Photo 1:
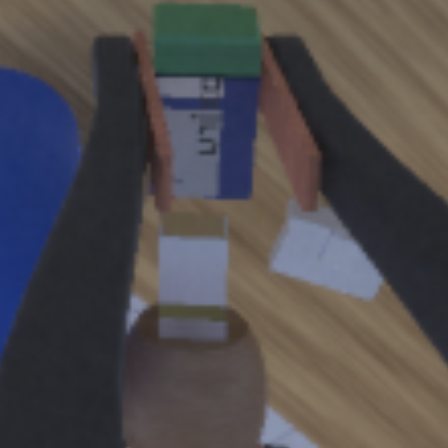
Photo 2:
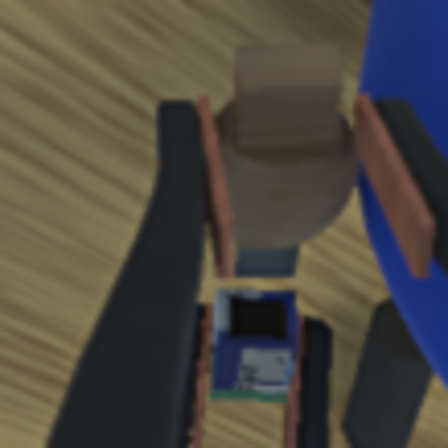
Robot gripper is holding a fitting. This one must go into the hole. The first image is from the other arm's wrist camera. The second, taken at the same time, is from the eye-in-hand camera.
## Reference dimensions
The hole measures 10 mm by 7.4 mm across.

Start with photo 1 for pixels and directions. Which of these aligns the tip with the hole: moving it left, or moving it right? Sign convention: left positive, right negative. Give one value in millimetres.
-0.3
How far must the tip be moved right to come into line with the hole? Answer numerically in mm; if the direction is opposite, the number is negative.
0.3
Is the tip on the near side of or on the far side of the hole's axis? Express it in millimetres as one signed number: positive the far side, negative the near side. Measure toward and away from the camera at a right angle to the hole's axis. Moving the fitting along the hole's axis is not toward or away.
5.1
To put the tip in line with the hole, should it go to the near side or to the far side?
Near side
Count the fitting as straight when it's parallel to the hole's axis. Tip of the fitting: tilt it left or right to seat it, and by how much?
Right by 2°
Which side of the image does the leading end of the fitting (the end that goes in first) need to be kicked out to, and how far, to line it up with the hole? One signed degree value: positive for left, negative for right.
-2°
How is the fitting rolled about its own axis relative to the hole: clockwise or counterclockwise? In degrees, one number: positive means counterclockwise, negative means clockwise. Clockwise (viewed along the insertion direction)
3
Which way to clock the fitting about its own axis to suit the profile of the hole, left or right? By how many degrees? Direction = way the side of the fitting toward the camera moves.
Right, 3°
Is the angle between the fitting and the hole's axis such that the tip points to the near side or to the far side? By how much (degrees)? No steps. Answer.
Far side, 3°
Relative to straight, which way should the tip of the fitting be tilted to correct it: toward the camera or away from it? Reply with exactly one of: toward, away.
toward
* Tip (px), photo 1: (193,225)
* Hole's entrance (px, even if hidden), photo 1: (198,177)
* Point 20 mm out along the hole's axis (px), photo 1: (191,295)
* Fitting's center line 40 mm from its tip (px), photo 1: (190,444)
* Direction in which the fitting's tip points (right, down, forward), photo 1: [-0.03, -0.93, -0.37]
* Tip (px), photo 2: (262,259)
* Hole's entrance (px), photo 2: (257,317)
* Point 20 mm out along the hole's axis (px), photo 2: (268,262)
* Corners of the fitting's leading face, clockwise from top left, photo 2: (232,240), (289,239), (292,277), (234,278)
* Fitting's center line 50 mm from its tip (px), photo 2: (285,93)
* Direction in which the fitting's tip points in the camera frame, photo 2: [0.06, 0.53, 0.85]
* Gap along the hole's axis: 11.4 mm
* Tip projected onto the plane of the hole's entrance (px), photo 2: (256,290)
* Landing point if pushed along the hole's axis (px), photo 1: (197,157)
